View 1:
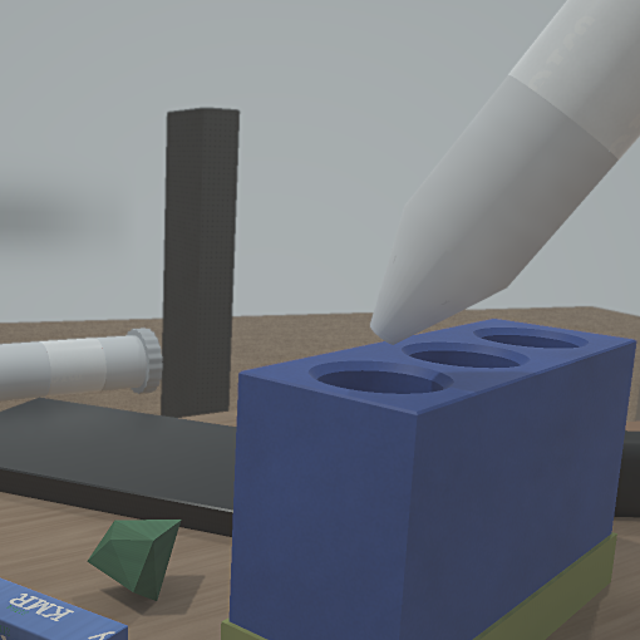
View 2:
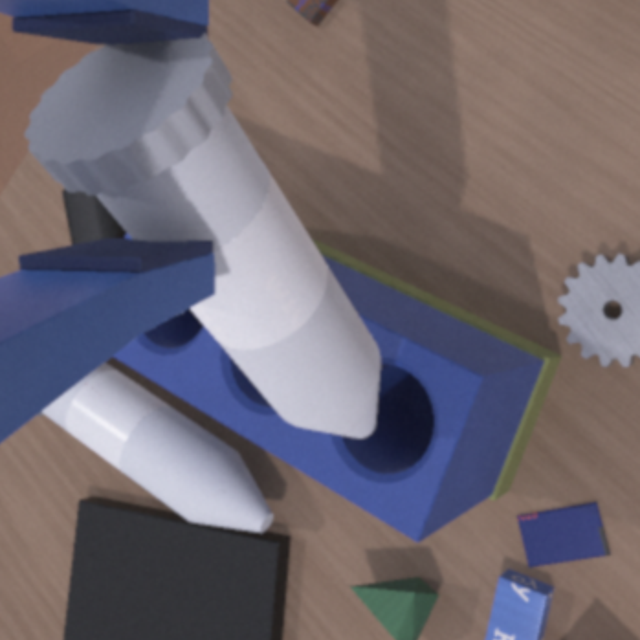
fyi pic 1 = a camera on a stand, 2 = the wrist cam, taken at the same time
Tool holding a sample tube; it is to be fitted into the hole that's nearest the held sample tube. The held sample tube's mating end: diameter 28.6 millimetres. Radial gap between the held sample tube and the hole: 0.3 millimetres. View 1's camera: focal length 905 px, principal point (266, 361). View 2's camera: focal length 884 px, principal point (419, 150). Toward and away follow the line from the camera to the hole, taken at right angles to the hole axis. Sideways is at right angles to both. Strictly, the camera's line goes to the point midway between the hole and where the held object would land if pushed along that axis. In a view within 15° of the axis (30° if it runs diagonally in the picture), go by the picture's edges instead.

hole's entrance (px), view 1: (380, 376)
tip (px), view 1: (382, 334)
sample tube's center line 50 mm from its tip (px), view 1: (531, 155)
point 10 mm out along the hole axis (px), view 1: (383, 333)
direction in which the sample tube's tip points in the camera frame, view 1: [-0.58, 0.74, 0.34]
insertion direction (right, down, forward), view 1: [-0.04, 0.98, 0.21]
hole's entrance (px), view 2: (382, 419)
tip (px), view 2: (362, 425)
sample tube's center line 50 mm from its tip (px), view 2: (284, 317)
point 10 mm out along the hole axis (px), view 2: (365, 424)
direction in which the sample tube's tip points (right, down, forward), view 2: [0.31, 0.69, 0.65]
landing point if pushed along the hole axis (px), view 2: (378, 421)
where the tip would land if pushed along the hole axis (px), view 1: (379, 374)
